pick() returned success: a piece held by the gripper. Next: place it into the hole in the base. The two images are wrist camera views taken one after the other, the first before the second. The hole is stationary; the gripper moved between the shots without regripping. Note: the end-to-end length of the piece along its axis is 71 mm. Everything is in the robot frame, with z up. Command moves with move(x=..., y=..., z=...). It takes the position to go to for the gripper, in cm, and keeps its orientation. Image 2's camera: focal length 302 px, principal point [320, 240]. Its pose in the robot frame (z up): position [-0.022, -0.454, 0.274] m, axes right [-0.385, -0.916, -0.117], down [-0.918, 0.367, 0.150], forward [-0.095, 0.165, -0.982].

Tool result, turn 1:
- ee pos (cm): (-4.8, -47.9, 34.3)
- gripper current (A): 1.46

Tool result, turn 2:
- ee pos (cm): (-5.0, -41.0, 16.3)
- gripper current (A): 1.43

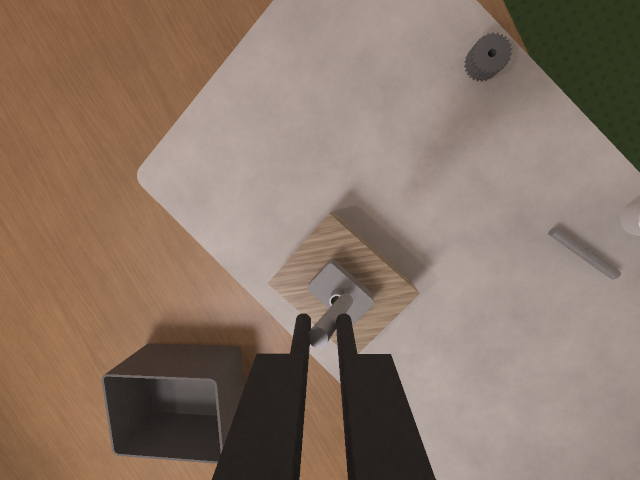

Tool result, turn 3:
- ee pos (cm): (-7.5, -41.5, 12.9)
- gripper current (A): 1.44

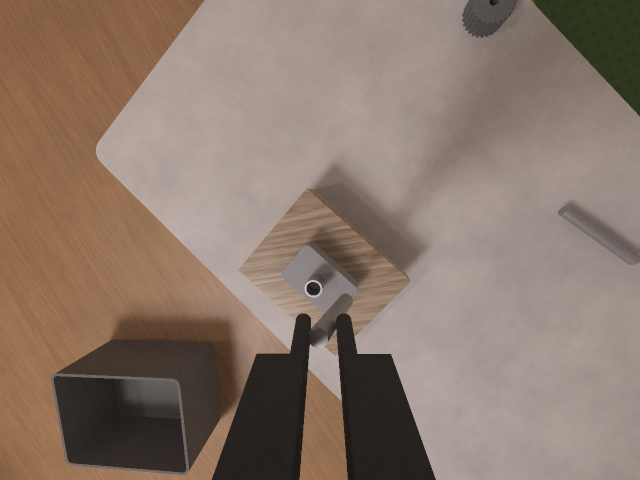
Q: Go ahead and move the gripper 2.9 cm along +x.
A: move(x=-4.6, y=-41.5, z=12.9)
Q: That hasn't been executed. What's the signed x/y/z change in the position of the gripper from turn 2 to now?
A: (-2.5, -0.5, -3.4)
